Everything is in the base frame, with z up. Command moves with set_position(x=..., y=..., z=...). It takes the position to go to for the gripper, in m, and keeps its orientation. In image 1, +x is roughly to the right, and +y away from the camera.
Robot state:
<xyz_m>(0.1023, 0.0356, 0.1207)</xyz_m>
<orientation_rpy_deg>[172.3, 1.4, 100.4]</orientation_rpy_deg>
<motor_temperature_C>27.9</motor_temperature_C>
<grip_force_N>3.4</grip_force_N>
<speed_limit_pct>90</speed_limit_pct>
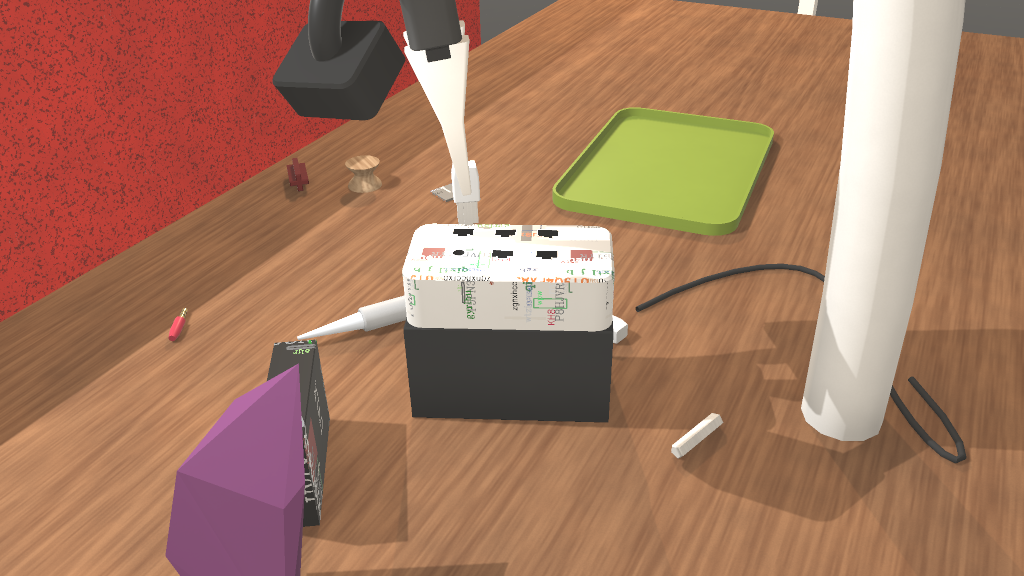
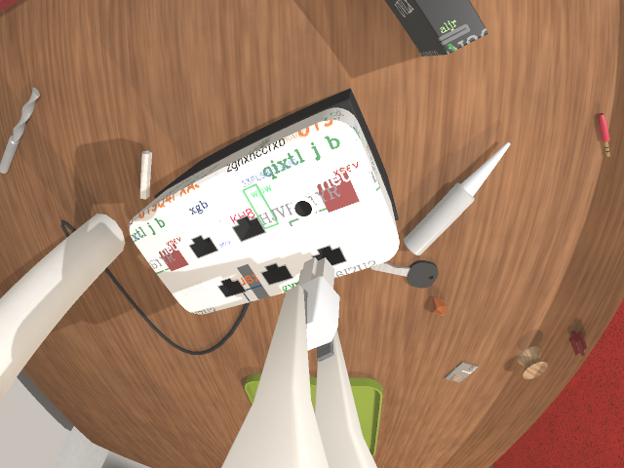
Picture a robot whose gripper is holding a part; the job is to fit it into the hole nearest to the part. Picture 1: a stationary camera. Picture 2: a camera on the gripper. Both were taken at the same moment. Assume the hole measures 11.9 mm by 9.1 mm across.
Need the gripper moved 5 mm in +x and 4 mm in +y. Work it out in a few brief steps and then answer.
Now at (0.1023, 0.0356, 0.1207)
Move by (0.0050, 0.0040, 0.0000)
x: 0.1023 + 0.0050 = 0.1073
y: 0.0356 + 0.0040 = 0.0396
z: 0.1207 + 0.0000 = 0.1207
So: set_position(x=0.1073, y=0.0396, z=0.1207)
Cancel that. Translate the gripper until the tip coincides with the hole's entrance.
set_position(x=0.0989, y=0.0373, z=0.1127)
